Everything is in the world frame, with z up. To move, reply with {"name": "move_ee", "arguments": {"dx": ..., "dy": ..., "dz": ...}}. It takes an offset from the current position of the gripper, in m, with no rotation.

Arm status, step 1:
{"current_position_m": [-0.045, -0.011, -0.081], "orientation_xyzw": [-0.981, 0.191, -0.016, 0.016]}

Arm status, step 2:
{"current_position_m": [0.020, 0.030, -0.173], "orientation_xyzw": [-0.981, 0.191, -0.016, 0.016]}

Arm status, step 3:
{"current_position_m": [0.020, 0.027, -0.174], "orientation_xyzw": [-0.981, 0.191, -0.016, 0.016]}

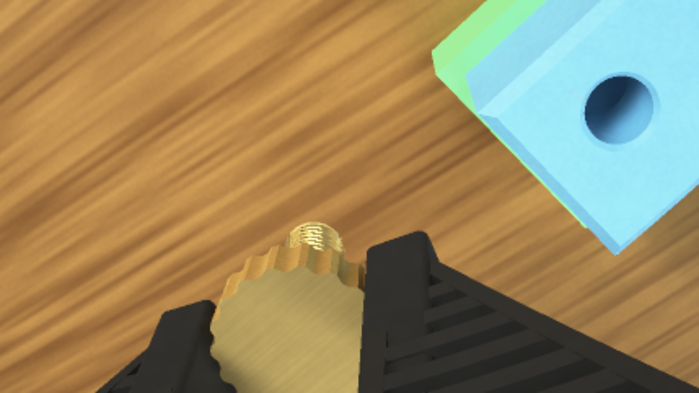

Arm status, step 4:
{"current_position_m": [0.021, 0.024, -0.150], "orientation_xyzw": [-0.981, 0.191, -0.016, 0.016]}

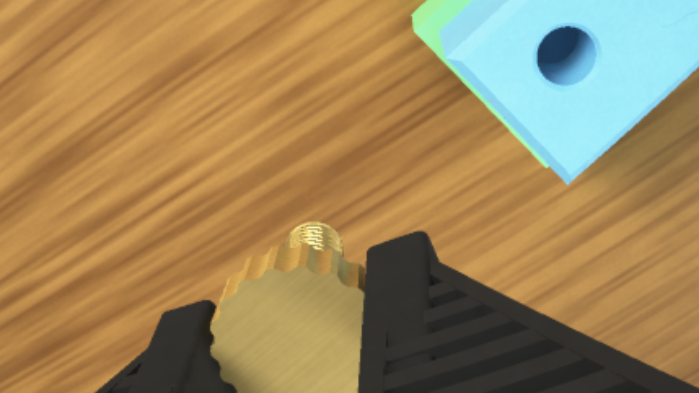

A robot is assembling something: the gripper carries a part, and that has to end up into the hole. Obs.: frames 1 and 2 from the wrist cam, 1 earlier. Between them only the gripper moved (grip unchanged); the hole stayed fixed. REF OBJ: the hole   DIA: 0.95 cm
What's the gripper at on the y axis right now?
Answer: 0.024
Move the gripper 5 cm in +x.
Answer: {"name": "move_ee", "arguments": {"dx": 0.050, "dy": 0.000, "dz": 0.000}}
